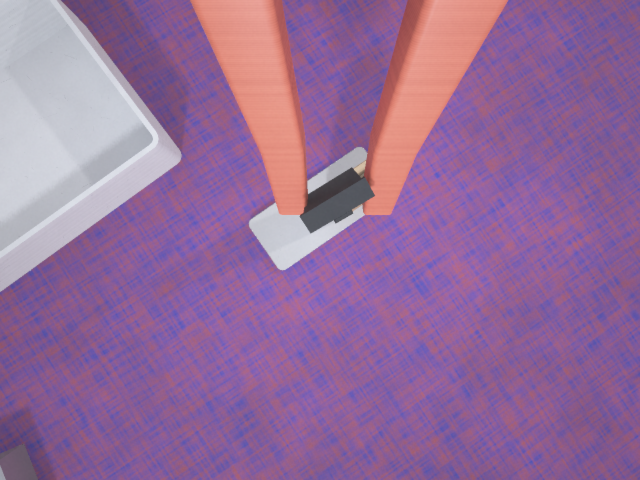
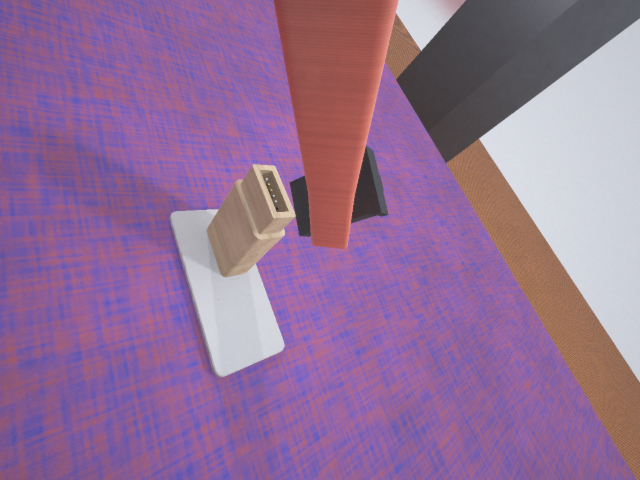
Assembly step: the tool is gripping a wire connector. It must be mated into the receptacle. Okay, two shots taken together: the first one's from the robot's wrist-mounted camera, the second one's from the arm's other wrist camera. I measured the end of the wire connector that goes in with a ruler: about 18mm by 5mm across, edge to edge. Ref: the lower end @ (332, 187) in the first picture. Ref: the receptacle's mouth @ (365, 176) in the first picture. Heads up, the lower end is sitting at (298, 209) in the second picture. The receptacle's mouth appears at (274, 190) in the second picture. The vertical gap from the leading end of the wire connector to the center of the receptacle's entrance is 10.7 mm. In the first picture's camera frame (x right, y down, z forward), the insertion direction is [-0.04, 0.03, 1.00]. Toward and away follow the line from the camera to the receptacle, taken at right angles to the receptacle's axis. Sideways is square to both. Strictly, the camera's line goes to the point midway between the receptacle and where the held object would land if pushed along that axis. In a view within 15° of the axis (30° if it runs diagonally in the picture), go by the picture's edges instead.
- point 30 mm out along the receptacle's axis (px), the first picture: (385, 150)
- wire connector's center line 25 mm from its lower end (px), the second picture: (367, 183)
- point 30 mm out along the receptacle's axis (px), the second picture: (319, 133)
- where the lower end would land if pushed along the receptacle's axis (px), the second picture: (282, 226)
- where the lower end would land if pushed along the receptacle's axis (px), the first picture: (330, 193)
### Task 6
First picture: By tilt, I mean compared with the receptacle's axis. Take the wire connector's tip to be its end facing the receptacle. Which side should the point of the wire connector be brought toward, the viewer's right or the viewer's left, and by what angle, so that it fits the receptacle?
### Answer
The viewer's left, 2°
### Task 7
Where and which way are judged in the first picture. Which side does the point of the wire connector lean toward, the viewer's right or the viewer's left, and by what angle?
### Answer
The viewer's right, 2°
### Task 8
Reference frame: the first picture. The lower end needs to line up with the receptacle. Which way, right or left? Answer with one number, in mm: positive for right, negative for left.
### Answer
13.6
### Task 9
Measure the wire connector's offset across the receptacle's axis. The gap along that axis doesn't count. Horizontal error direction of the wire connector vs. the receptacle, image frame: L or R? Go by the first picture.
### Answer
L
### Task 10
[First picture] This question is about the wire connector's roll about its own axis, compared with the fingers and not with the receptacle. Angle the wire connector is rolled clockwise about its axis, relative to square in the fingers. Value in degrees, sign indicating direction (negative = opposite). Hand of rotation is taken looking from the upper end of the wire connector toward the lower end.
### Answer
-32
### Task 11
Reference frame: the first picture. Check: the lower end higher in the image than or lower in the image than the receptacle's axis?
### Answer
lower
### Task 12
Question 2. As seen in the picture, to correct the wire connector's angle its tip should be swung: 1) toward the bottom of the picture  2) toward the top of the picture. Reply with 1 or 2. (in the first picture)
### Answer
1
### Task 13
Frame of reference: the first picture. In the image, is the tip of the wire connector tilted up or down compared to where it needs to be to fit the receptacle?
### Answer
up
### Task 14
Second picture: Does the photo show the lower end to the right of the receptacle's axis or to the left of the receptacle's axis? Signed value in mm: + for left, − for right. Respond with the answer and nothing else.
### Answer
-10.6
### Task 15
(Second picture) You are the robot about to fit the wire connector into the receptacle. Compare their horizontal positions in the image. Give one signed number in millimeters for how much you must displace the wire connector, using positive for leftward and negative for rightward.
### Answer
+10.6 mm
